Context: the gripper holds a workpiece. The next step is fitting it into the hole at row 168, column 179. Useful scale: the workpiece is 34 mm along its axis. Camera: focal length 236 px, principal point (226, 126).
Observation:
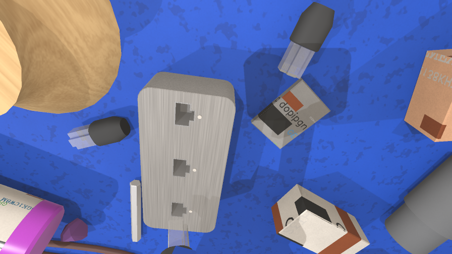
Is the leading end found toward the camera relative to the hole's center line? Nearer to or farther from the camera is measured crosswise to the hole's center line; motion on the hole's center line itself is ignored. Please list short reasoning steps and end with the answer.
Leading end at (175, 228), hole at (179, 168)
Gap along the axis ≈ 29.4 mm
Pushed straight in, it lands at (184, 184)
Its miss has a component of 15.4 px away from the camera
Scale that way ≈ 1.33 px/mm
Offset = 15.4 / 1.33 = 11.6 mm
So: no
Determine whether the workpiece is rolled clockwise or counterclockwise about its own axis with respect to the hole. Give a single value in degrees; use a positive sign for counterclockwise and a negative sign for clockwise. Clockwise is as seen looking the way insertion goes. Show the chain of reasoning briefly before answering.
Across its leading end, its midline runs from (165, 229) to (184, 227)
Matched to the hole, that would run from (165, 229) to (184, 227)
So it's rolled about 0°
So: 0
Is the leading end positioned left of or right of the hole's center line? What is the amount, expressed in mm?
right, 5.3 mm
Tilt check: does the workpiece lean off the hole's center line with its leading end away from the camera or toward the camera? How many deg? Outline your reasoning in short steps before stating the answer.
Leading end at (175, 228)
10 mm back along its center line: (176, 246)
If it were straight, that would be at (171, 247)
The difference has a component of 1.5 px toward the camera
At about 1.41 px/mm, that's 1.5 / 1.41 = 1.1 mm
Its rear end leans asin(1.1 / 10) = 6° that way, so its leading end points away from the camera
So: away, 6°
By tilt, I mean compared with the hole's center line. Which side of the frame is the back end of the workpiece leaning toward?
Right
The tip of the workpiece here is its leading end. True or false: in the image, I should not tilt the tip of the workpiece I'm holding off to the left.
True
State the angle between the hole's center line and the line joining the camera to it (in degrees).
41°
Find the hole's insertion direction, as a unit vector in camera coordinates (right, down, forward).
[0.00, -0.49, 0.87]
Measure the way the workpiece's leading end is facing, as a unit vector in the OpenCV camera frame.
[-0.22, -0.44, 0.87]
